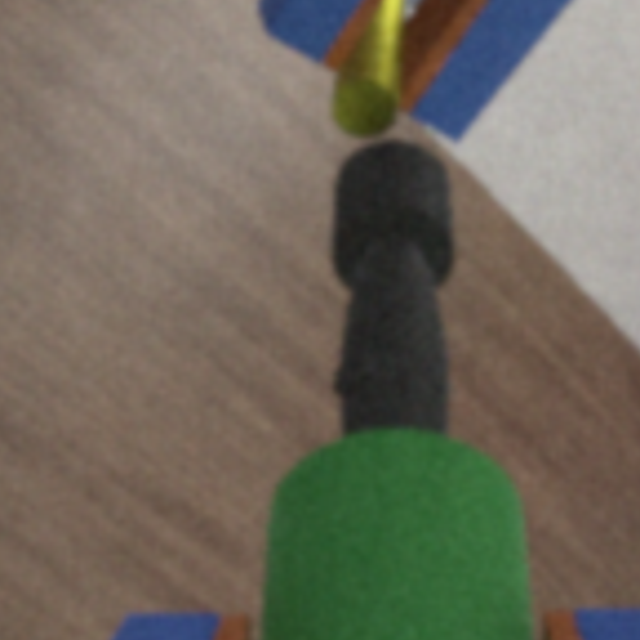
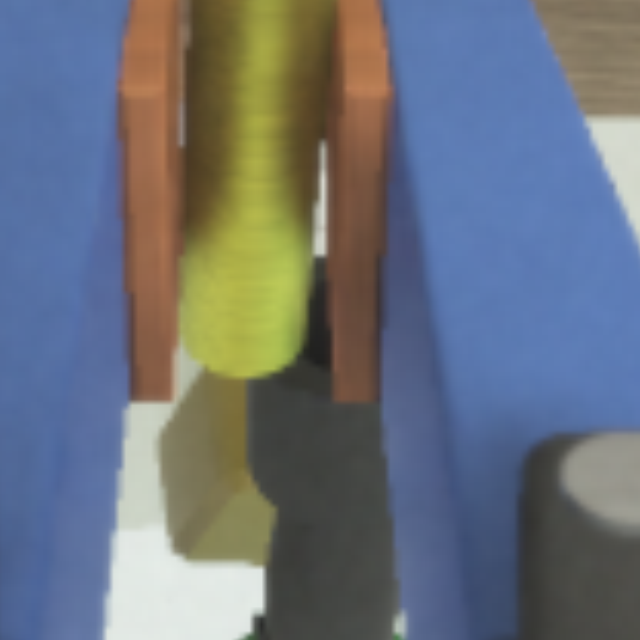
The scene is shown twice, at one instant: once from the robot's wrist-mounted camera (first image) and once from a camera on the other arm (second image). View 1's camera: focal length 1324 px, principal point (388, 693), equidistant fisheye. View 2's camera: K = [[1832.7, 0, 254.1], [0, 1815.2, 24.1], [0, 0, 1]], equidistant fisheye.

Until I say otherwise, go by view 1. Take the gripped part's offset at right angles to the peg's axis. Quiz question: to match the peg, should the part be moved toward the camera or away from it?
Toward it
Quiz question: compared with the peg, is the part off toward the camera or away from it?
Away from it
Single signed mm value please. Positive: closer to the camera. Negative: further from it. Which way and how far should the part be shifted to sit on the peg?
8
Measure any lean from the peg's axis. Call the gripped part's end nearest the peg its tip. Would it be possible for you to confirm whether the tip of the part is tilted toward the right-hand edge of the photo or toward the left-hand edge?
It is tilted toward the left-hand edge.
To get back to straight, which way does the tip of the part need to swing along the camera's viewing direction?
Away from the camera
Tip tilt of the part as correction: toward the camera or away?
As correction, the tip should be tilted 2° away from the camera.
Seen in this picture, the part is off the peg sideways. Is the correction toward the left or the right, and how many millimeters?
Toward the left, 4 mm
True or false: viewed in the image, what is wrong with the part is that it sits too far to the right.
True
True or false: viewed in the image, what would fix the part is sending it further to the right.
False
